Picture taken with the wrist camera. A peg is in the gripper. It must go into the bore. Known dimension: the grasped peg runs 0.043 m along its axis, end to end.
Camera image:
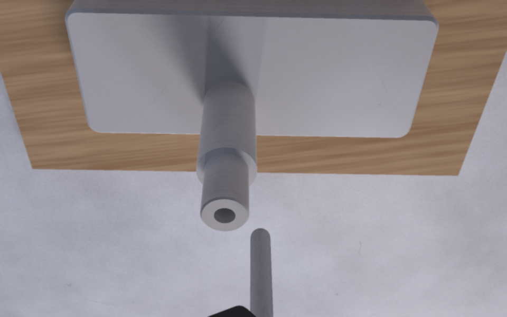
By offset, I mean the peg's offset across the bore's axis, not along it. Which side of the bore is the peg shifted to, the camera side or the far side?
The far side, 0.8 mm.
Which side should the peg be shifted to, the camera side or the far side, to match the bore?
The camera side, 0.8 mm.
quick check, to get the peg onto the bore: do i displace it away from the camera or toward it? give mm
toward the camera, 0.8 mm
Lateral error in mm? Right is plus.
7.9 mm
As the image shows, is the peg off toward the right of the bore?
Yes
